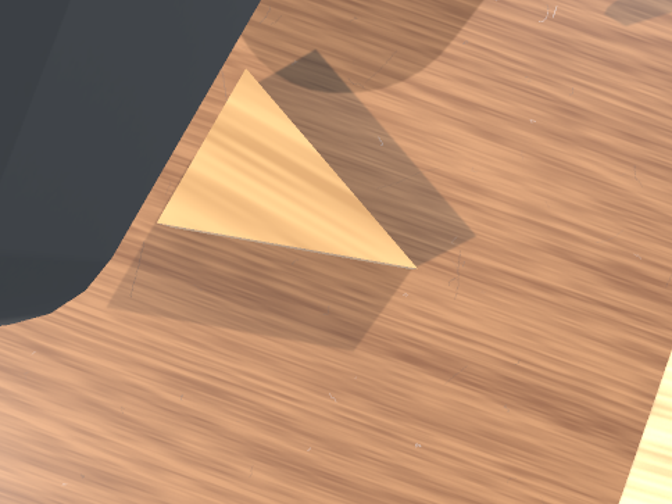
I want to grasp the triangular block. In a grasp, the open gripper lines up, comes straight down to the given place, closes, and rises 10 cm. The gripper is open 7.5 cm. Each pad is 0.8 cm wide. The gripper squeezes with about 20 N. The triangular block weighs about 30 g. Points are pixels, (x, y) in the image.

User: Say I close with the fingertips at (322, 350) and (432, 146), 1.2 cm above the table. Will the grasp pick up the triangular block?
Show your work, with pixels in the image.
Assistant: Way in: clear.
The fingers overlap it by 1.1 cm from their tips.
Width at the pads: 1.3 cm
Once gripped, the pads press on it about 20° from head-on.
Weight: about 30 g
Center of mass: (276, 190), 3.8 cm horizontally from the middle of where it's gripped
The pads can hold that.
Answer: Yes
